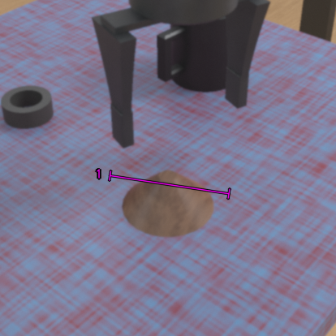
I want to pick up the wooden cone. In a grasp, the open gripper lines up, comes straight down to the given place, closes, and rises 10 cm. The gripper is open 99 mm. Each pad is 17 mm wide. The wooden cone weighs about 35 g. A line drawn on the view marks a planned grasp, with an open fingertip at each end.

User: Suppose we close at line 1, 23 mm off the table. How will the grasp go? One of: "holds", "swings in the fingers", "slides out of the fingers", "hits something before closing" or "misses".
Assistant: slides out of the fingers
